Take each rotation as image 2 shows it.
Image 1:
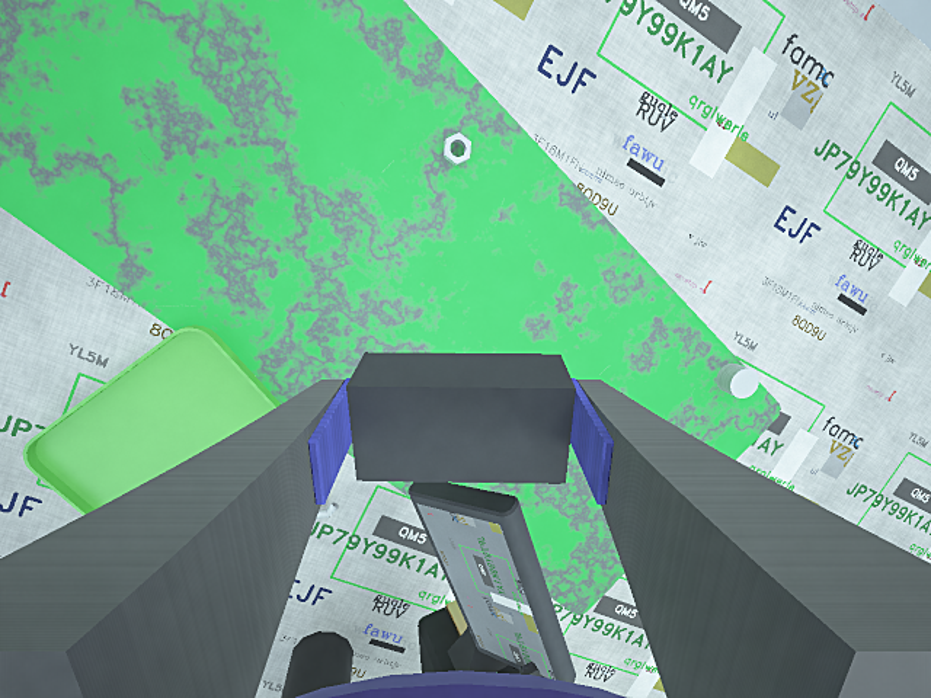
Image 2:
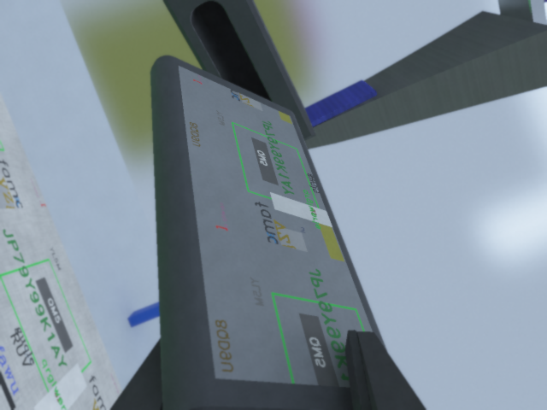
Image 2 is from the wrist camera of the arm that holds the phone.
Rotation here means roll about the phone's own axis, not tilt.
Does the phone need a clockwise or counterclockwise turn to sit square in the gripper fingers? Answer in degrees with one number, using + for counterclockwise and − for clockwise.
33
